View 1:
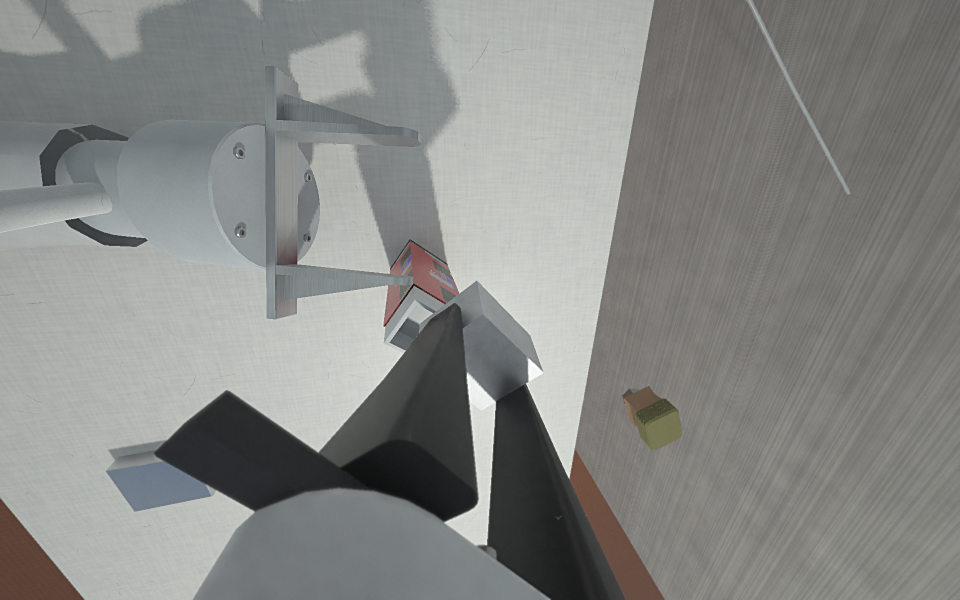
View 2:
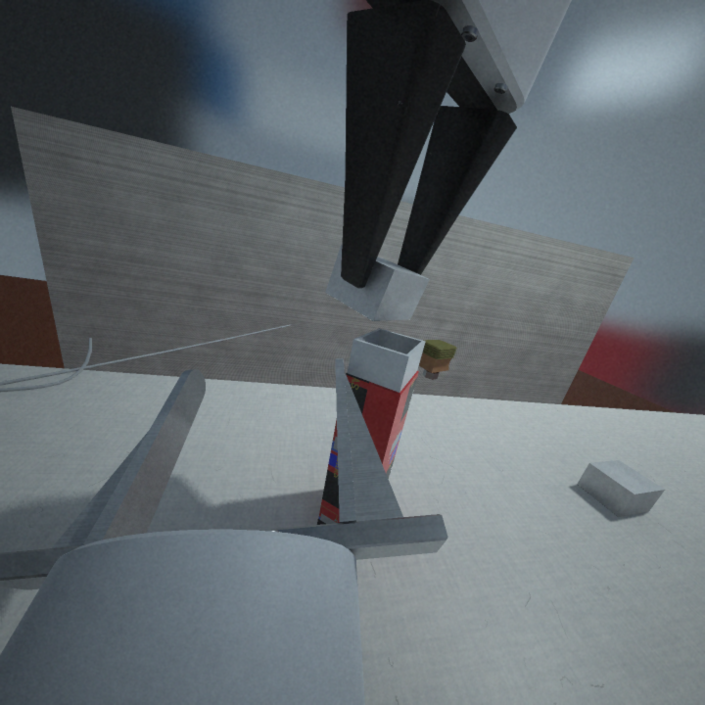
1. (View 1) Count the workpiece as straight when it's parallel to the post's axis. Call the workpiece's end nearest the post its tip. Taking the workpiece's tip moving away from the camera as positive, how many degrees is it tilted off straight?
-8.0°

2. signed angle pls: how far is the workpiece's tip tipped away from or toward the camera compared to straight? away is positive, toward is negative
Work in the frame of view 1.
-8.0°

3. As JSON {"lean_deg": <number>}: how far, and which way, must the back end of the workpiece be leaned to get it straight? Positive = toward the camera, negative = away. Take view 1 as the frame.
{"lean_deg": 8.0}

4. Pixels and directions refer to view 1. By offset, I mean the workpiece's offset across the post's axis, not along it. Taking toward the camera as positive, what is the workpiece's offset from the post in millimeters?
3.9 mm

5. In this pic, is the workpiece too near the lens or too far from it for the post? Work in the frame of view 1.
Too near

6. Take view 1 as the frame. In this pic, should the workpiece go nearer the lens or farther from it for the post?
Farther

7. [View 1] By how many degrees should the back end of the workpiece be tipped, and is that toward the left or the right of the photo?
8.4°, toward the right.

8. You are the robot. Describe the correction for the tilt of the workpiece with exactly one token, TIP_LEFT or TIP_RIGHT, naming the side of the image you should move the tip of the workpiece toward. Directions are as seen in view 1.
TIP_LEFT

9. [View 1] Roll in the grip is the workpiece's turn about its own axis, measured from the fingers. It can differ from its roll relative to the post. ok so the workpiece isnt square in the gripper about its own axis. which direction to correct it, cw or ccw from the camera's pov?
cw

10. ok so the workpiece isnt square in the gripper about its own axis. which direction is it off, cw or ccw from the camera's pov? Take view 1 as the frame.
ccw

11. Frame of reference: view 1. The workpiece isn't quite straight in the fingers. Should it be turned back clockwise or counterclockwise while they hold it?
It should be turned back clockwise, 2.4 degrees.

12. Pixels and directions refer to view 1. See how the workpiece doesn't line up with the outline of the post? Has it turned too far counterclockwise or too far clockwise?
clockwise

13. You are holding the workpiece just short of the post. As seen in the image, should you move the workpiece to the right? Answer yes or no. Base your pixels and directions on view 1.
No
